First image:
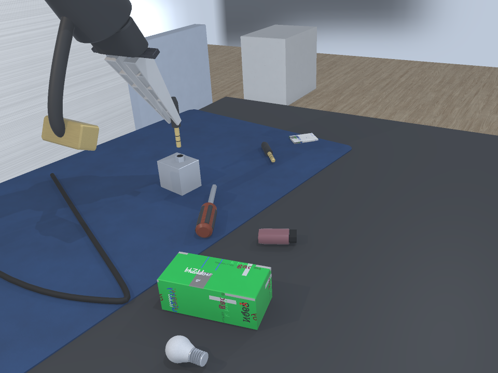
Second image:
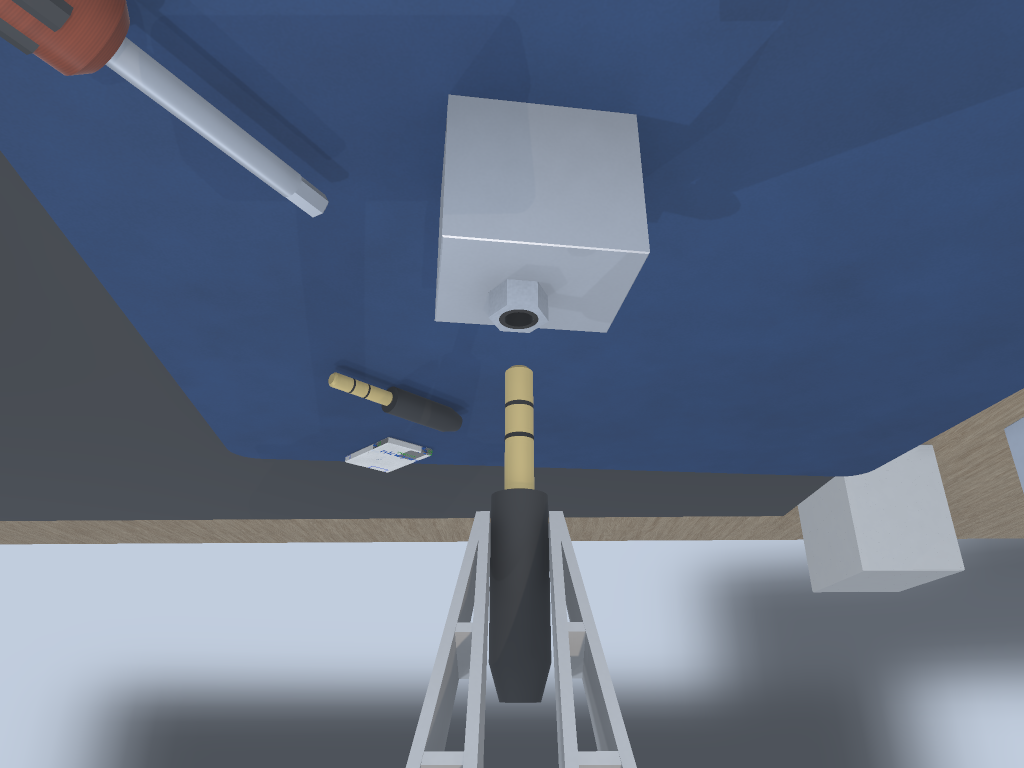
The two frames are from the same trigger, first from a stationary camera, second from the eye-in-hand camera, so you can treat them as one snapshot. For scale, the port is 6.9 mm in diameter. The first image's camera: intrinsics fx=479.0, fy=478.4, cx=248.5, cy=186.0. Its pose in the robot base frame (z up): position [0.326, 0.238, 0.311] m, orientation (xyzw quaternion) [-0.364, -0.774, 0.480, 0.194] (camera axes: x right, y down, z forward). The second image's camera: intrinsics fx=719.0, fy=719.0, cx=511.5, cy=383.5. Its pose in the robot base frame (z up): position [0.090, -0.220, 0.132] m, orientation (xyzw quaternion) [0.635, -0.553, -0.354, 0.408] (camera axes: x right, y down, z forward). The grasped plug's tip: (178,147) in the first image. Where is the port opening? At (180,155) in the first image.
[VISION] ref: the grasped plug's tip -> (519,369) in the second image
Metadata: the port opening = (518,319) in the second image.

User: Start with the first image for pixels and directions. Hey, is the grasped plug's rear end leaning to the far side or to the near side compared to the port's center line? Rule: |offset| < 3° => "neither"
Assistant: neither

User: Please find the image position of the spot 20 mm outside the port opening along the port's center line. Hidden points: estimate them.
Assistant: (178,142)

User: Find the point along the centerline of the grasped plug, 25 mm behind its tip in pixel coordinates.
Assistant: (176,129)

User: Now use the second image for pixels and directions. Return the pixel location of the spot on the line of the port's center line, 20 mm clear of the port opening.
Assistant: (519,396)

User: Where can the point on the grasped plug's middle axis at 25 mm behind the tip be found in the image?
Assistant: (519,473)

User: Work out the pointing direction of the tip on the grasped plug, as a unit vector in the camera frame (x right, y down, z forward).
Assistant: [0.00, -0.91, 0.42]

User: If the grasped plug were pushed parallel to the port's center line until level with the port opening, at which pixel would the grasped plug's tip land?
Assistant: (518,319)

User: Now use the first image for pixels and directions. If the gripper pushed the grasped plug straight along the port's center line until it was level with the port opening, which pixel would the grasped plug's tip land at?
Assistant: (180,155)
